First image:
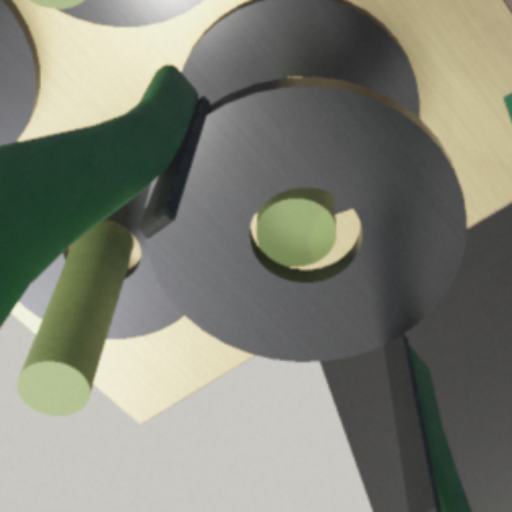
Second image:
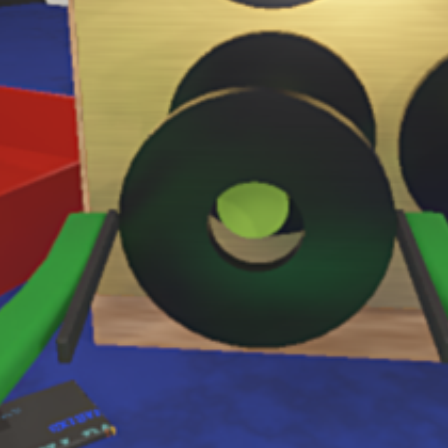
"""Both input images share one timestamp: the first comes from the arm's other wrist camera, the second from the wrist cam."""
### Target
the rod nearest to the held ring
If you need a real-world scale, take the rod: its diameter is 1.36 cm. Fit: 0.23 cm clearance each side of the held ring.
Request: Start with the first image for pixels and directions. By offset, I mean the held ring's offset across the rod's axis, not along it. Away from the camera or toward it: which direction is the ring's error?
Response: Toward the camera.

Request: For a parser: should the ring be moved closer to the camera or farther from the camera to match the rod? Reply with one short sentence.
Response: It should be moved farther from the camera.

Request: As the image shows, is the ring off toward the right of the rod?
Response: Yes
